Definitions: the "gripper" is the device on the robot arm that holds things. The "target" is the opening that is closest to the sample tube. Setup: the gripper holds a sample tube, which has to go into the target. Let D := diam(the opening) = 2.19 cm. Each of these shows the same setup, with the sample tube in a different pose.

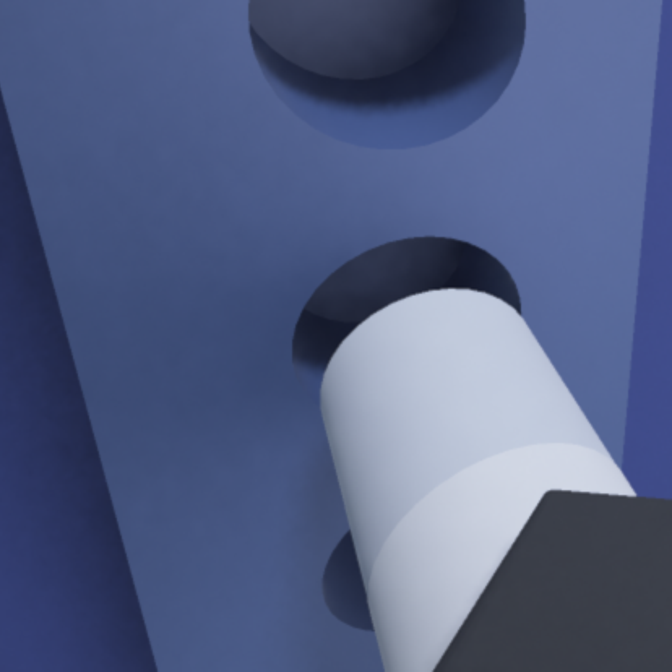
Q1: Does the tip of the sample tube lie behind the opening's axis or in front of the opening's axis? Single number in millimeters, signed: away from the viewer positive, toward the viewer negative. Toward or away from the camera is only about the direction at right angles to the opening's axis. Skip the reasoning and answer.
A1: 0
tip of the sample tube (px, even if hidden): (431, 374)

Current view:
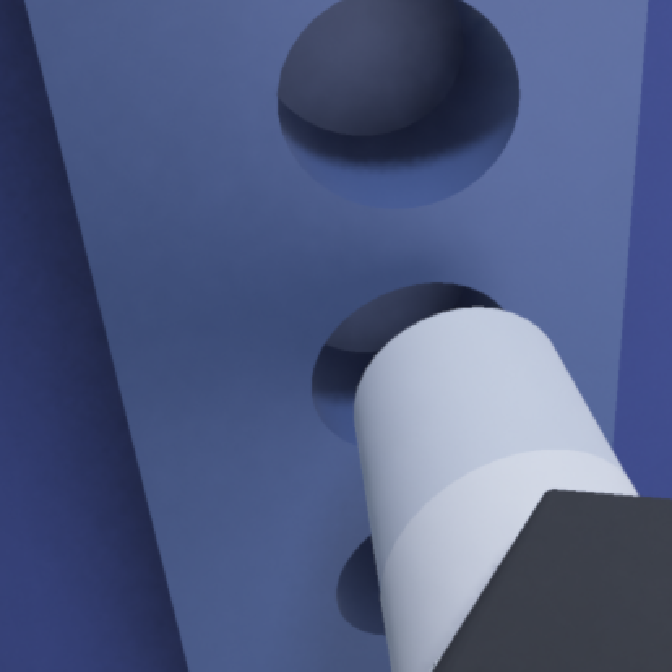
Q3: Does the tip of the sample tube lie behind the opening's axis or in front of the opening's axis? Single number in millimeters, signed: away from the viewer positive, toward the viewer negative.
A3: -5
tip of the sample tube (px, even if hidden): (461, 392)

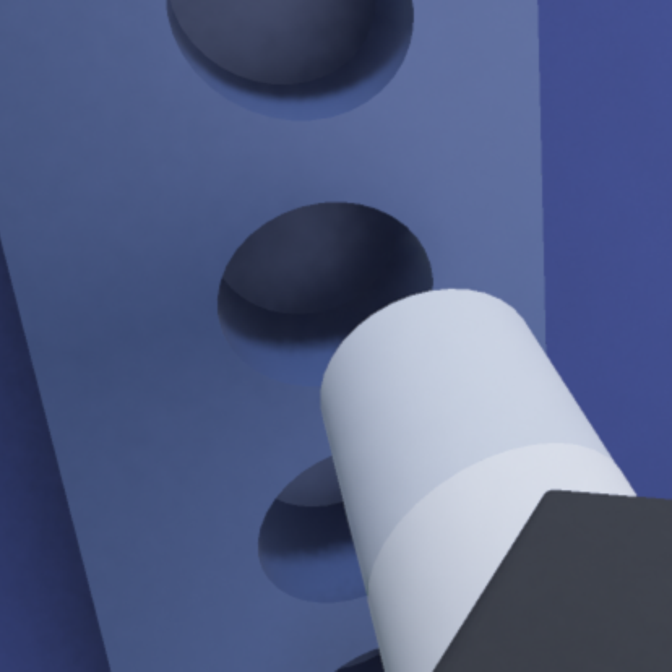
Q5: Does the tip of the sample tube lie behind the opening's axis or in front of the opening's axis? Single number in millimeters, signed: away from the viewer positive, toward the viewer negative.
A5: +1
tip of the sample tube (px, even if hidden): (431, 374)

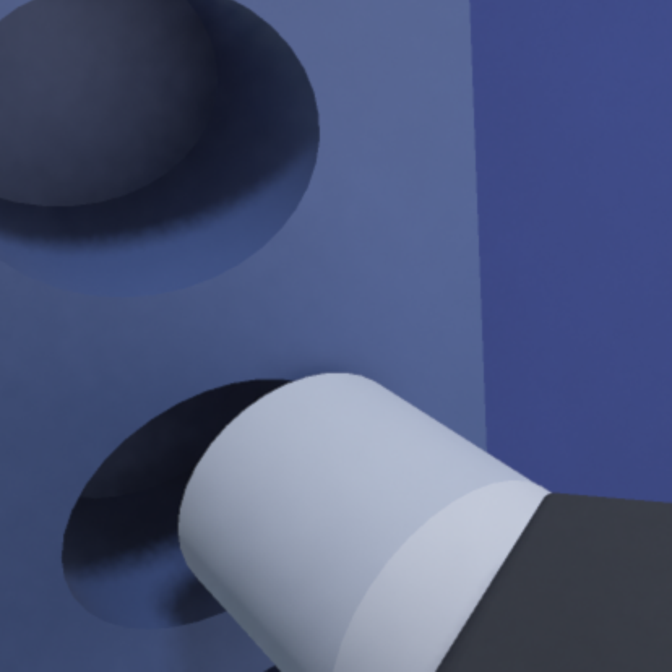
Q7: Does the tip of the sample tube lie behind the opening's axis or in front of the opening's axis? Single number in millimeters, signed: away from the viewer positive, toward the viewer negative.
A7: +1
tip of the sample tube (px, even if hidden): (298, 477)

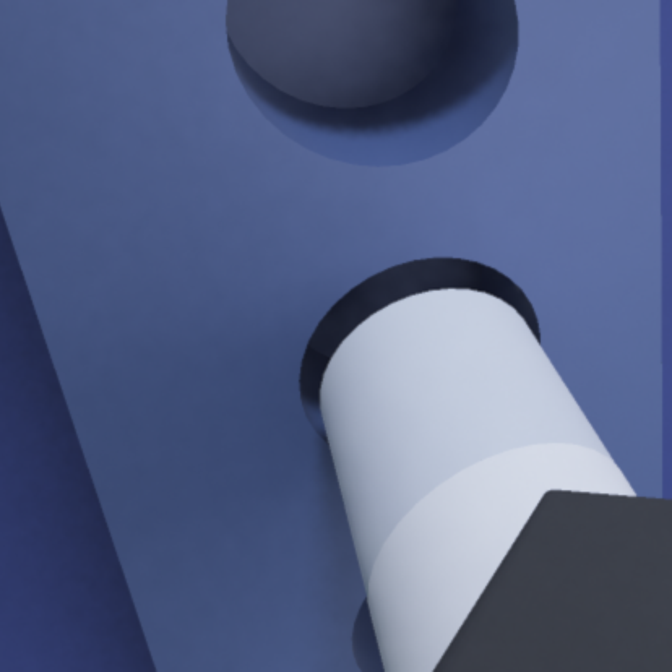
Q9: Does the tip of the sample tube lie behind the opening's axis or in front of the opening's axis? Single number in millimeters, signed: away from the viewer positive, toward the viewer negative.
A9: 0
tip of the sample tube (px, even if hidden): (431, 374)

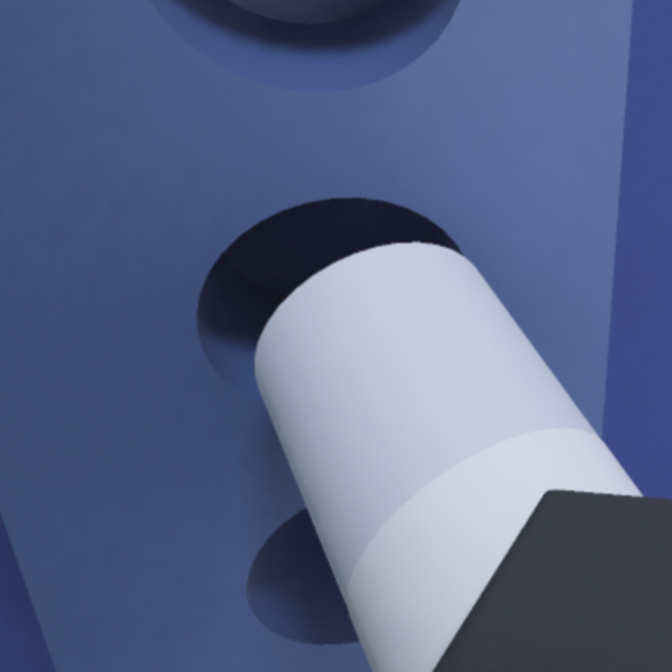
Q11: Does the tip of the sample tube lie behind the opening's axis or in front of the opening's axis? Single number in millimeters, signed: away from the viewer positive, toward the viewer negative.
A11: +1
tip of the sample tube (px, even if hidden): (375, 328)

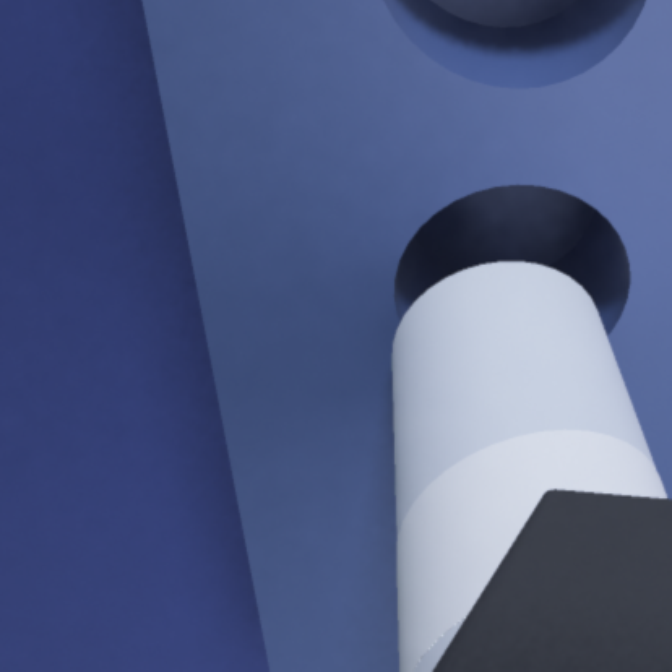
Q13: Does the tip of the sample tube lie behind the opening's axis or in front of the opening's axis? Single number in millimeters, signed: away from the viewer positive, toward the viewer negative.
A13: +5
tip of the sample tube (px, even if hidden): (499, 341)
